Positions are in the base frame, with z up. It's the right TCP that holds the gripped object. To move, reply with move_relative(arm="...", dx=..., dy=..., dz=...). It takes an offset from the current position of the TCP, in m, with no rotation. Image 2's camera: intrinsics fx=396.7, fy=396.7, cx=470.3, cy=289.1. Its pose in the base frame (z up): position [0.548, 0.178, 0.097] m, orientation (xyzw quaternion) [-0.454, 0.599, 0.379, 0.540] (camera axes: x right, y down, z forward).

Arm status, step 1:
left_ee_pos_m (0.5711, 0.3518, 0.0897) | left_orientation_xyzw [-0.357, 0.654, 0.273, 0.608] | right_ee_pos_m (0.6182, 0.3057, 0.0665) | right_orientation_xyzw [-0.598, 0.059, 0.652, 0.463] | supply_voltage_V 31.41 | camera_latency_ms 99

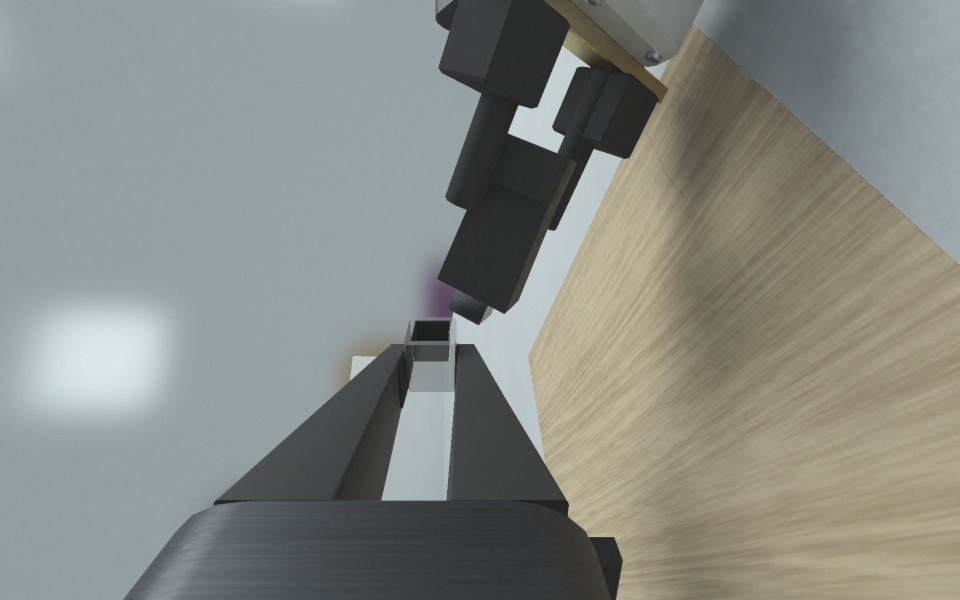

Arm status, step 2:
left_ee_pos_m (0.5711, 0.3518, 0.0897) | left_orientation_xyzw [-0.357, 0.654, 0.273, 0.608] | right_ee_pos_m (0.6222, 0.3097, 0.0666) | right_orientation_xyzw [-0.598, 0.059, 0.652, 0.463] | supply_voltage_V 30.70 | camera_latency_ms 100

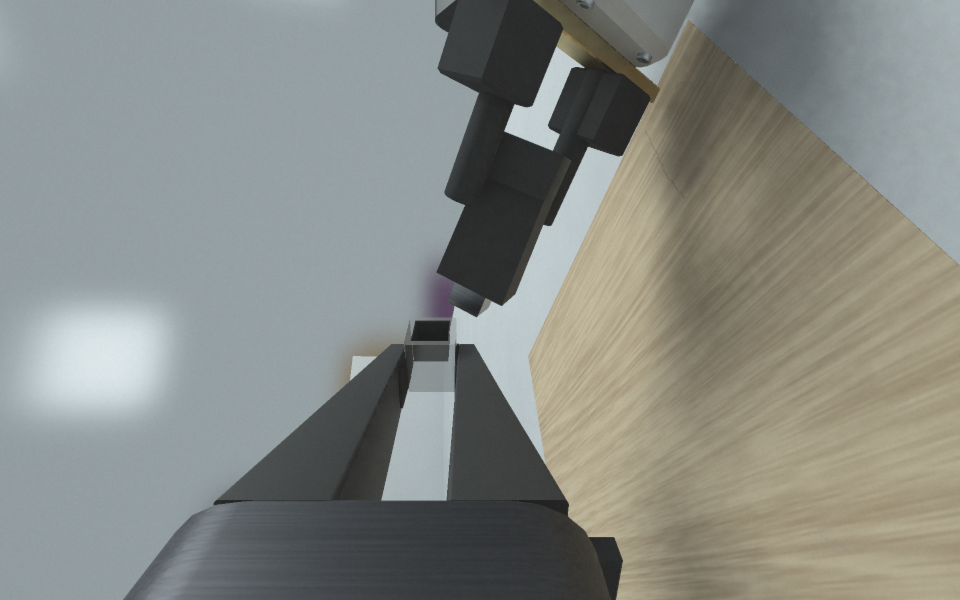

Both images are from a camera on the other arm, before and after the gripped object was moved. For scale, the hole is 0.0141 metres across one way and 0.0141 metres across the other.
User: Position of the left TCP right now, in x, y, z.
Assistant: (0.5711, 0.3518, 0.0897)
